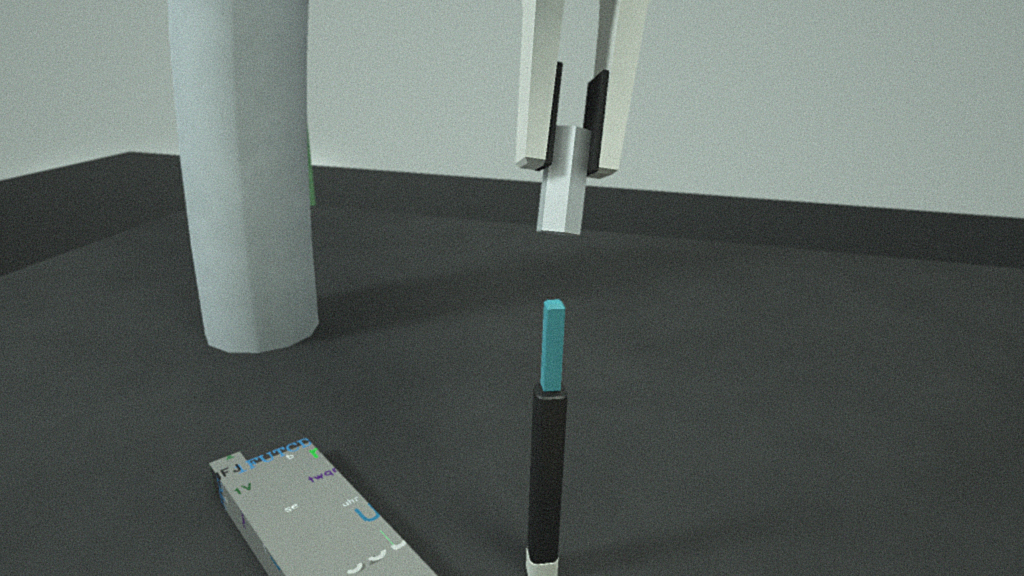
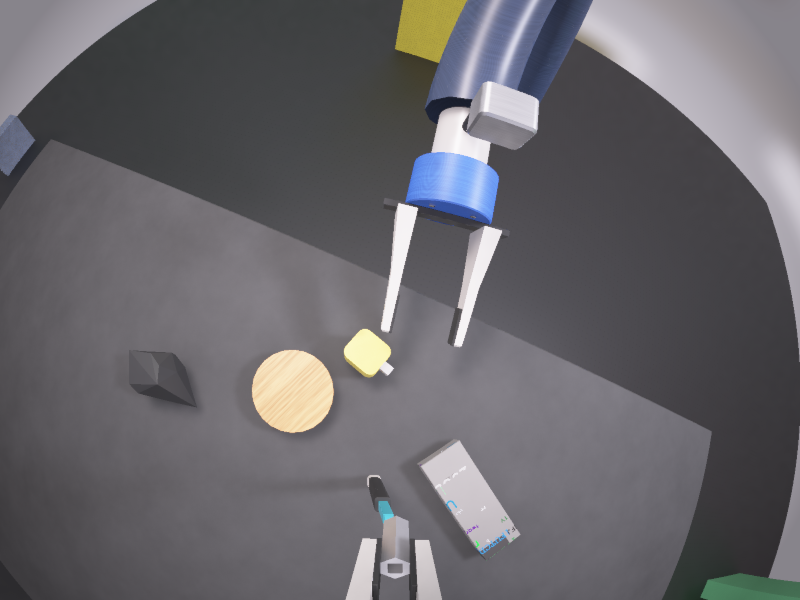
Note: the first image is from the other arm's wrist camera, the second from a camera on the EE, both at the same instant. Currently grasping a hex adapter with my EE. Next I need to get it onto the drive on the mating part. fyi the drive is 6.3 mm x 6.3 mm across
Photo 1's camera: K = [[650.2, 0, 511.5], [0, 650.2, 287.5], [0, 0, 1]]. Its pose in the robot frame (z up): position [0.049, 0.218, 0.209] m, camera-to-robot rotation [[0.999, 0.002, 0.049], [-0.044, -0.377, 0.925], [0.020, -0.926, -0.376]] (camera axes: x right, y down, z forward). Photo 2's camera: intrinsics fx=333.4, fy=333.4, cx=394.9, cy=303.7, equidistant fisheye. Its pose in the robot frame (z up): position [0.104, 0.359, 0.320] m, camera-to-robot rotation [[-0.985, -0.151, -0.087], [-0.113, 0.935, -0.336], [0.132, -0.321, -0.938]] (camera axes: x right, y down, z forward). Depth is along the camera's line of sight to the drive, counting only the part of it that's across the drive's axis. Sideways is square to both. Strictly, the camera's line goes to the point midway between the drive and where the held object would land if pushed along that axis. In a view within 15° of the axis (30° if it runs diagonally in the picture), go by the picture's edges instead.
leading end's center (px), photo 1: (558, 233)
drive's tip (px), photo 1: (554, 302)
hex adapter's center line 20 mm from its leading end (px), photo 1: (564, 171)
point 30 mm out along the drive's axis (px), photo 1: (558, 217)
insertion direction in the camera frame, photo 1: [-0.02, 0.93, 0.38]
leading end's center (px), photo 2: (396, 525)
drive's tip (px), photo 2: (388, 519)
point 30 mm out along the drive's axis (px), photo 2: (395, 536)
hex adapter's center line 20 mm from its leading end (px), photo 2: (395, 550)
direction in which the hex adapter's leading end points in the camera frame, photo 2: [0.02, 0.00, 1.00]
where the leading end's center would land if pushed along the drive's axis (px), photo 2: (390, 512)
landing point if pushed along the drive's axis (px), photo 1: (554, 307)
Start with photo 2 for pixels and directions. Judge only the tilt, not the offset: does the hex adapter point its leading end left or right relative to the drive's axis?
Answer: right
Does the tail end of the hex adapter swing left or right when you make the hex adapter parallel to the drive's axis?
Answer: right
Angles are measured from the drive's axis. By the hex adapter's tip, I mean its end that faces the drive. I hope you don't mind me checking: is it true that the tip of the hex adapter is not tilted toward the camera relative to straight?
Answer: No
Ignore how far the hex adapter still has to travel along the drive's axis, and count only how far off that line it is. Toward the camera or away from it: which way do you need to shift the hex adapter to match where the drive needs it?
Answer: Away
